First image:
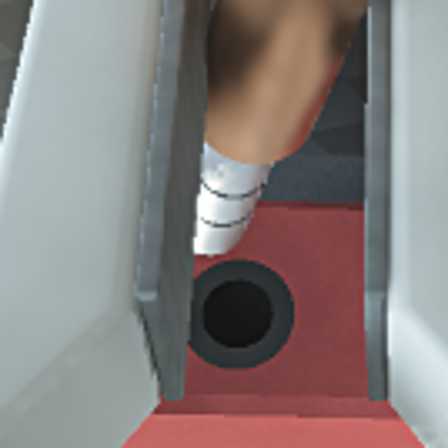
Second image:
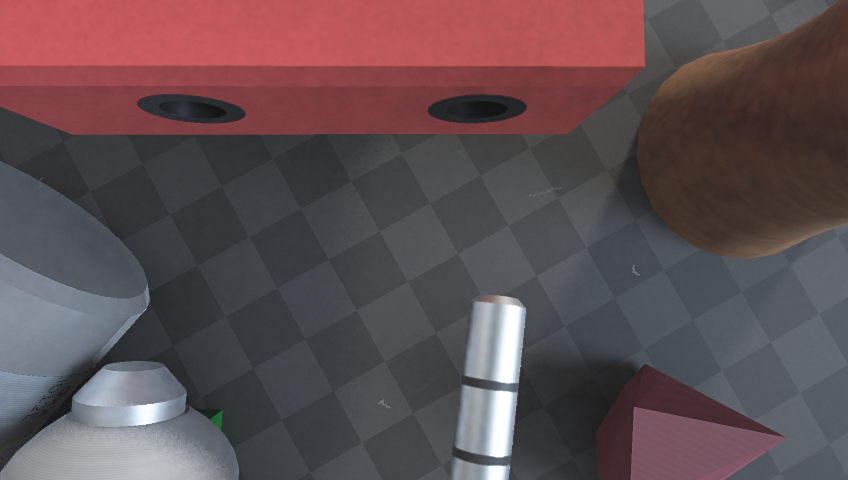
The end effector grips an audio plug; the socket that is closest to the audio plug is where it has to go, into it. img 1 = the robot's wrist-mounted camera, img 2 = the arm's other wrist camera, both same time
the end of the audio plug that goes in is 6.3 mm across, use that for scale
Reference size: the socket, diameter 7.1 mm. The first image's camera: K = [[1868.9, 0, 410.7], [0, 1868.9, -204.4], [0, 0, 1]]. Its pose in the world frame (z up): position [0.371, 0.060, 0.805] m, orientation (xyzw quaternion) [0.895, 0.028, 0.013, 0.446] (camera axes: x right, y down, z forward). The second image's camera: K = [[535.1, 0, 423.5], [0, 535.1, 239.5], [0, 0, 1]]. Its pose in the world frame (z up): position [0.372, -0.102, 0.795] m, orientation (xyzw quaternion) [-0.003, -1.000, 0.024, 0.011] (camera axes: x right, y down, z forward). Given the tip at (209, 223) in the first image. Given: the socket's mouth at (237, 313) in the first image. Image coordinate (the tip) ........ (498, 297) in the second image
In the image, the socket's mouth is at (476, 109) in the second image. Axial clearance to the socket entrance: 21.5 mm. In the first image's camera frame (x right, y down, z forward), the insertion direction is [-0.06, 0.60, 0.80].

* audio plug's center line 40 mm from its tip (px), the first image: (272, 52)
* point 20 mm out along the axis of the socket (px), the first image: (235, 229)
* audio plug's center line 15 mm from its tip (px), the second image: (483, 433)
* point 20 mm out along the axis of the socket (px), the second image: (478, 283)
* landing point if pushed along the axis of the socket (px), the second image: (496, 109)
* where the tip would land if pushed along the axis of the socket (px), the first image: (215, 314)

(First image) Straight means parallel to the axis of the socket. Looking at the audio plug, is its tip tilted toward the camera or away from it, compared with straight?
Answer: away

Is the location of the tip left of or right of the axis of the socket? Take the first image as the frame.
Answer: left

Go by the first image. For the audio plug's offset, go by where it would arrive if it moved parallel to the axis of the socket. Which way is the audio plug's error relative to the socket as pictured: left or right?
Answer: Left

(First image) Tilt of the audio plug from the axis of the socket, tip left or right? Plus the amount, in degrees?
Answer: left, 7 deg
